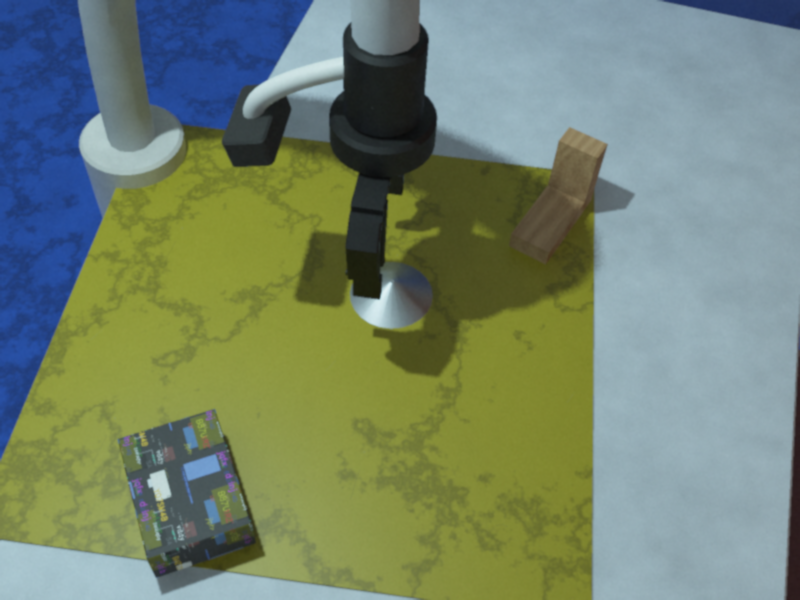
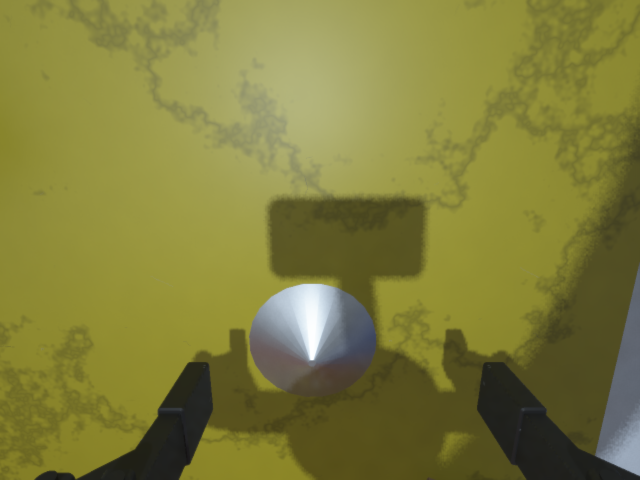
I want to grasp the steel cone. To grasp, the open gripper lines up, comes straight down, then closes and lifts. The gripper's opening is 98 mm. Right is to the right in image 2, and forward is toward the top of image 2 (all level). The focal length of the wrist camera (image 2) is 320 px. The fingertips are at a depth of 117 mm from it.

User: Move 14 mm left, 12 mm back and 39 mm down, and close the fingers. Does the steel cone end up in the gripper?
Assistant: No

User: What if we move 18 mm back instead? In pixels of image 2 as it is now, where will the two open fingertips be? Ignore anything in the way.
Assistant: [215, 427] and [473, 427]

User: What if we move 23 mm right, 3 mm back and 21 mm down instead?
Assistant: [281, 360] and [508, 360]
